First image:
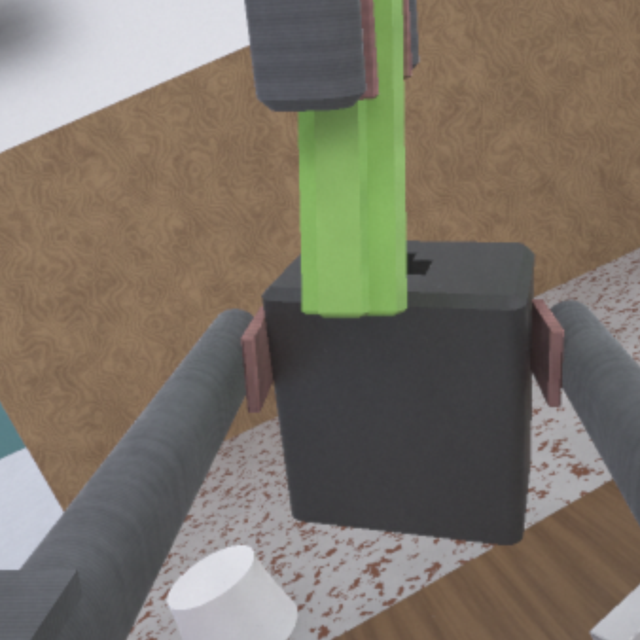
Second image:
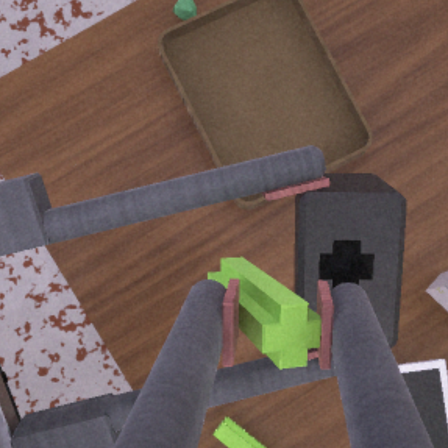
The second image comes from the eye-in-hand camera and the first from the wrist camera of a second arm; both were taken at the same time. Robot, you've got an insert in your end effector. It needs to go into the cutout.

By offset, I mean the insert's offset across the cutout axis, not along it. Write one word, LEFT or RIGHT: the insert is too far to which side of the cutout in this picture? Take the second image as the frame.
LEFT
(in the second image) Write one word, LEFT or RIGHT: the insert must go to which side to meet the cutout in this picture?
RIGHT
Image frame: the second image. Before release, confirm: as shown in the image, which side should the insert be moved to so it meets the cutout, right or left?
Right
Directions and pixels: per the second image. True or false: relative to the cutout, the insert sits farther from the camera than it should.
True
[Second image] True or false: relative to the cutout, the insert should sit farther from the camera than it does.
False
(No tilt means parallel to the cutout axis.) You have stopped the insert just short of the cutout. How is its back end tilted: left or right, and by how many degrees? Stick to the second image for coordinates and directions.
Right, 20°
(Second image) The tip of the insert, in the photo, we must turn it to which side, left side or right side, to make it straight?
right
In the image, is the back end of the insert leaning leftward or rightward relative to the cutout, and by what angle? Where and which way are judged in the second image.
Rightward, 20°
